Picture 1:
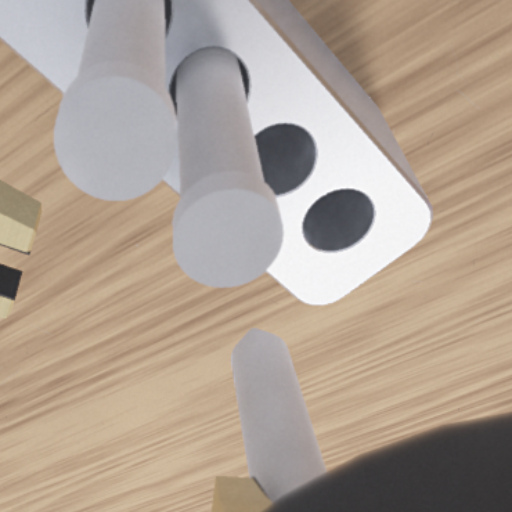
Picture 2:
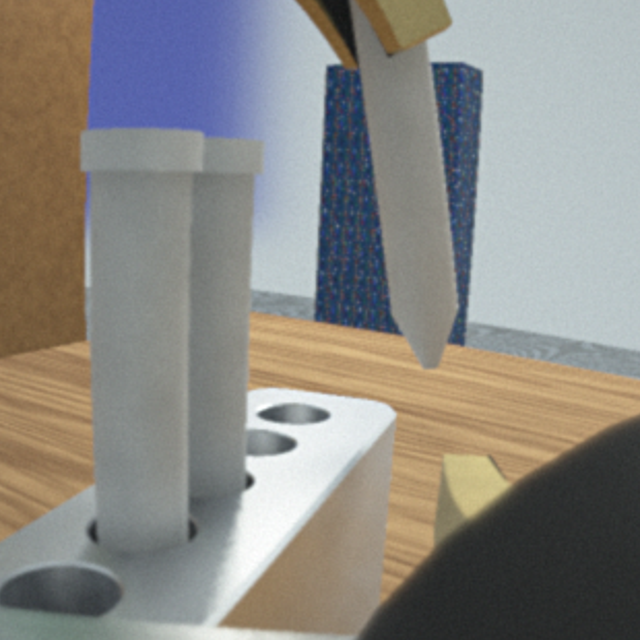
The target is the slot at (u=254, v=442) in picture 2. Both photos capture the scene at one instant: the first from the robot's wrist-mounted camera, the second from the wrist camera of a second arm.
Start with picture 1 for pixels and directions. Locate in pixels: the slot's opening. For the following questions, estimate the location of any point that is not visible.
(278, 161)
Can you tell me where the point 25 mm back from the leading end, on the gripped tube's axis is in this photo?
(266, 386)
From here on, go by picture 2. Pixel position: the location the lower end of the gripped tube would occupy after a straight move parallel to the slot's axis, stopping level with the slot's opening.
(425, 429)
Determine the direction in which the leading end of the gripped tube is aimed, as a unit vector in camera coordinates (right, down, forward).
[0.14, 0.92, 0.37]
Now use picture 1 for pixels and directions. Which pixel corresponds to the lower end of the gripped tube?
(254, 334)
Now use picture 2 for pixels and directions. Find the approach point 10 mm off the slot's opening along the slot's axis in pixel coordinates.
(256, 392)
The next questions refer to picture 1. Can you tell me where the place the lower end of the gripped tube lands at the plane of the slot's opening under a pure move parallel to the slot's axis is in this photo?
(249, 301)
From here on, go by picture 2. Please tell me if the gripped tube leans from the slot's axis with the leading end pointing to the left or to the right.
Right
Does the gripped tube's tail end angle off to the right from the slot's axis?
No
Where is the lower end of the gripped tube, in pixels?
(430, 367)
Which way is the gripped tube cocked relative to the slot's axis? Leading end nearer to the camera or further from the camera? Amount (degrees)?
6° further
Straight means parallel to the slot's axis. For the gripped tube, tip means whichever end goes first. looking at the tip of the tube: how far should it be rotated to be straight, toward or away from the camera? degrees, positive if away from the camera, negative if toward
-6°
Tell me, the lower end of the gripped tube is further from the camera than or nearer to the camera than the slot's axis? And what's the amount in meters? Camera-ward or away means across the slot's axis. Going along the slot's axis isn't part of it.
0.0154 m further
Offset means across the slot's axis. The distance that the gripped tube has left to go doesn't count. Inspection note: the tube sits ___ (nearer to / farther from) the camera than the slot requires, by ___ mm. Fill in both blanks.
Farther from, 15.4 mm
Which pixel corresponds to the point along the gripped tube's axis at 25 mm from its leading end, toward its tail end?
(418, 249)
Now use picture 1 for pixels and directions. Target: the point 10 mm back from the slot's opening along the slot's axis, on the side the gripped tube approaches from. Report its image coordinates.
(284, 183)
